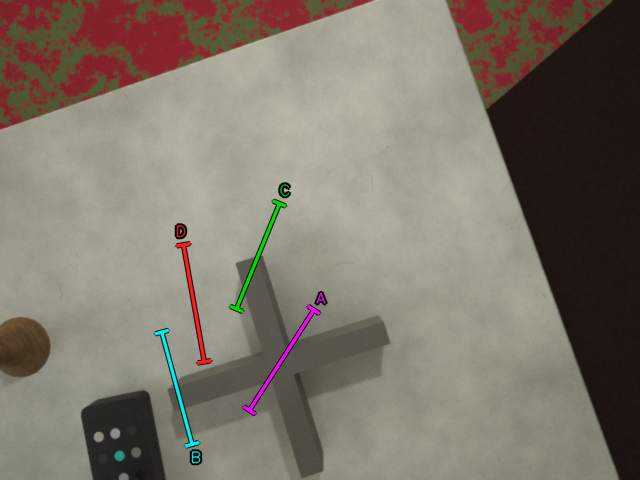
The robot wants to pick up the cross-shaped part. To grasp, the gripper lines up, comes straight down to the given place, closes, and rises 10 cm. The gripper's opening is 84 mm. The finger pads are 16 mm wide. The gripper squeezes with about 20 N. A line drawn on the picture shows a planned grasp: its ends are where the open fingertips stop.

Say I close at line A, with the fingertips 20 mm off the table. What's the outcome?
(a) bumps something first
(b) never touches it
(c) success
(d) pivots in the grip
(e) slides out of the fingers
c
